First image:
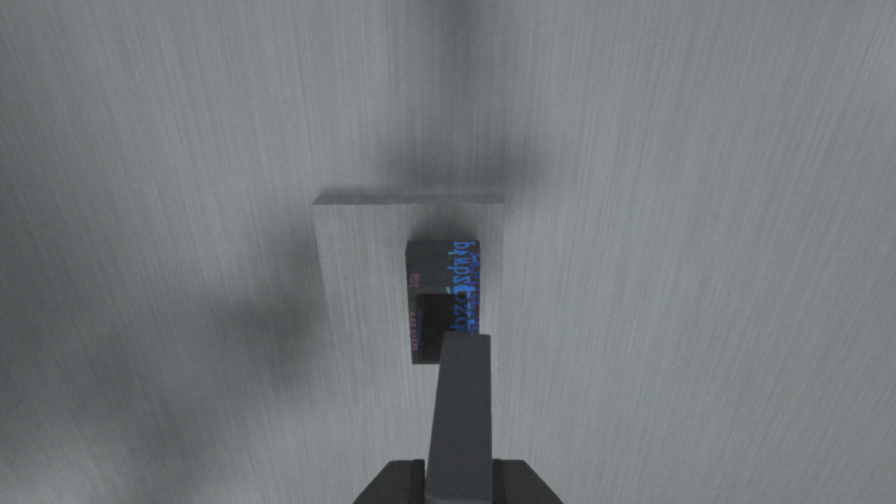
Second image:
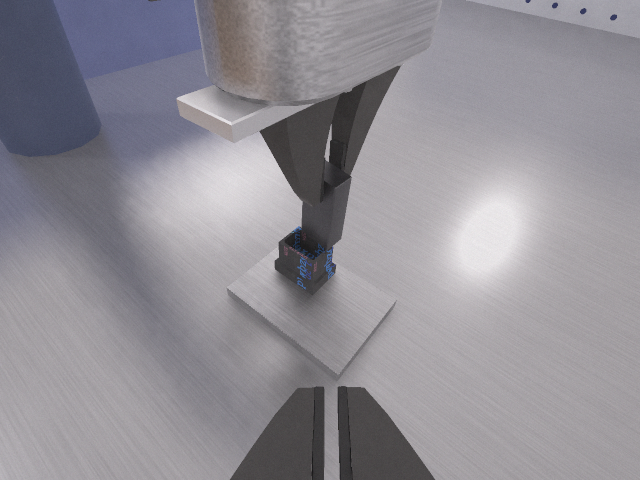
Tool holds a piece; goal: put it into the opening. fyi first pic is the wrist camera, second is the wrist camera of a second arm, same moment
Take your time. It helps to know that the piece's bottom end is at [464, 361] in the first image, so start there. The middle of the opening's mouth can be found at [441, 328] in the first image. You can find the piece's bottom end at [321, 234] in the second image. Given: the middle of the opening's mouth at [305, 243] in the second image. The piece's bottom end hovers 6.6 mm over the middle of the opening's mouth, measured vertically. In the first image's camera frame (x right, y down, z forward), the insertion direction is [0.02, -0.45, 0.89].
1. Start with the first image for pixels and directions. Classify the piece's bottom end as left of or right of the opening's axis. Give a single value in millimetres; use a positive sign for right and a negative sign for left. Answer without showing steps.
6

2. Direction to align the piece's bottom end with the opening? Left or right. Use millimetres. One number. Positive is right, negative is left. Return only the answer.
-6

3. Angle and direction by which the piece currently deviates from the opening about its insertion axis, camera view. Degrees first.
4° clockwise

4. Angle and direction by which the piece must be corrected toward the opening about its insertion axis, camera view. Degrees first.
4° counterclockwise

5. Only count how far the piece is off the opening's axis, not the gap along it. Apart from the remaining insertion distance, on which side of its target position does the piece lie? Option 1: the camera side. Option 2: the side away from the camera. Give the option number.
2

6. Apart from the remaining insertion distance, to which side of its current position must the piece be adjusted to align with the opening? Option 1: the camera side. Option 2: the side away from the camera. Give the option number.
1

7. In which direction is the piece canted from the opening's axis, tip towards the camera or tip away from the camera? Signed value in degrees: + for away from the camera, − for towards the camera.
-4

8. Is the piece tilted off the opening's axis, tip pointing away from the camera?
No

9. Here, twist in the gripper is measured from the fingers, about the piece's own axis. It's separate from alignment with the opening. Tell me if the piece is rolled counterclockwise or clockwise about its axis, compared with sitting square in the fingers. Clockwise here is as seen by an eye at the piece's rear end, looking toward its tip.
Clockwise
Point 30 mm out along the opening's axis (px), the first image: [437, 413]
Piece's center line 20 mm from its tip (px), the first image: [460, 424]
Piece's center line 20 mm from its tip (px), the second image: [323, 208]
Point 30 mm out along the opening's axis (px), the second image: [307, 201]
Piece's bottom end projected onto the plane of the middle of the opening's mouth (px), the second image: [320, 242]
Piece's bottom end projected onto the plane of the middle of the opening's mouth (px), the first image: [464, 345]
